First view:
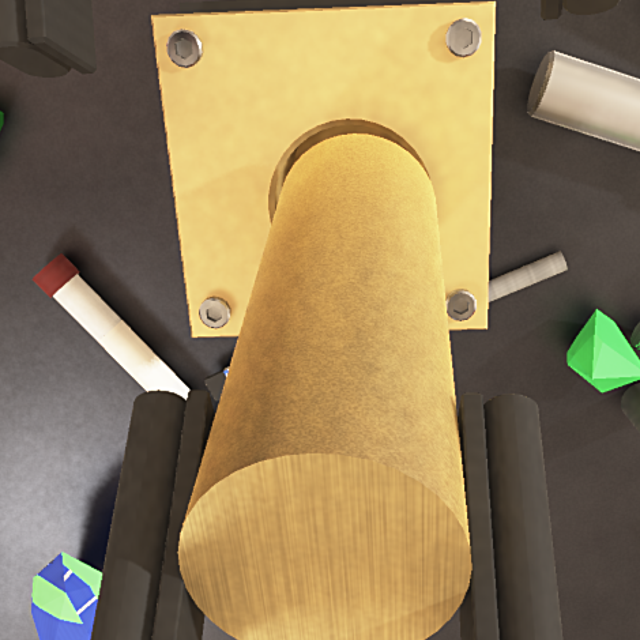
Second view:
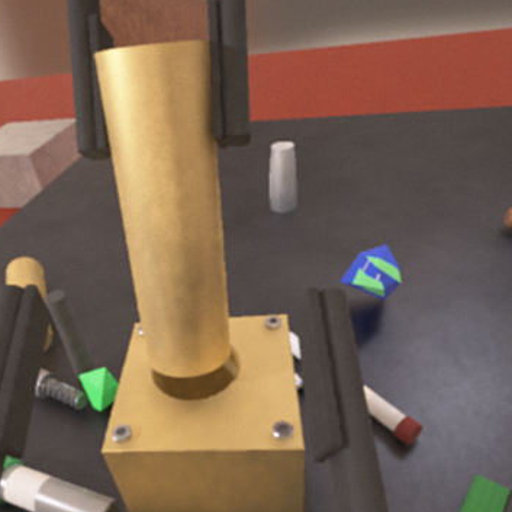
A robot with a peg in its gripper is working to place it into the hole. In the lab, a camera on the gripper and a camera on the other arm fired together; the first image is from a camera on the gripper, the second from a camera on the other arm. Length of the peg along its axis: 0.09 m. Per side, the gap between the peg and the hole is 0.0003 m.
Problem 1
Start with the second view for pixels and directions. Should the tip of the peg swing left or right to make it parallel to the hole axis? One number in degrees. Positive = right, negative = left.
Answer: 4
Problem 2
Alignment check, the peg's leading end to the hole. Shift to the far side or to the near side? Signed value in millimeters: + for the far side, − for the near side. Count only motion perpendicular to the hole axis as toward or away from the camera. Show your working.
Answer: Tip at (188, 351), hole at (195, 365)
Gap along the axis ≈ 6.9 mm
Pushed straight in, it lands at (191, 365)
Its miss has a component of 0.6 px to the far side
Scale that way ≈ 2.06 px/mm
Offset = 0.6 / 2.06 = 0.3 mm
Answer: -0.3
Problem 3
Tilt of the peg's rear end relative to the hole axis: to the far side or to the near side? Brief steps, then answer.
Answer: Tip at (188, 351)
50 mm back along its center line: (171, 206)
If it were straight, that would be at (162, 220)
The difference has a component of 15.0 px to the far side
At about 1.61 px/mm, that's 15.0 / 1.61 = 9.3 mm
Its rear end leans asin(9.3 / 50) = 11° that way, so its tip points to the near side
Answer: far side
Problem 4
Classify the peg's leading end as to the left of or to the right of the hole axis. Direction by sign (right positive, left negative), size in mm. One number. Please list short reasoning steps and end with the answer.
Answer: Tip at (188, 351), hole at (195, 365)
Gap along the axis ≈ 6.9 mm
Pushed straight in, it lands at (191, 365)
Its miss has a component of 4.0 px left
Scale that way ≈ 2.87 px/mm
Offset = 4.0 / 2.87 = 1.4 mm
Answer: -1.4
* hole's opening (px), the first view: (351, 206)
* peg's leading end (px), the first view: (357, 213)
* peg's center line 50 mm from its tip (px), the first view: (344, 356)
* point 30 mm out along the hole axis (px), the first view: (345, 241)
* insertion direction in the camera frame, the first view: [0.01, -0.42, 0.91]
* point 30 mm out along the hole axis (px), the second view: (182, 297)
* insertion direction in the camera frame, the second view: [0.14, 0.77, 0.62]
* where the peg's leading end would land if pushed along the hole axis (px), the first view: (358, 206)
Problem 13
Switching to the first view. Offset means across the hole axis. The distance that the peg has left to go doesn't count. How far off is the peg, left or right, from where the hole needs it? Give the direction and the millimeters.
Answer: 1.4 mm right
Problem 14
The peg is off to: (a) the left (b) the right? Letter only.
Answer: b
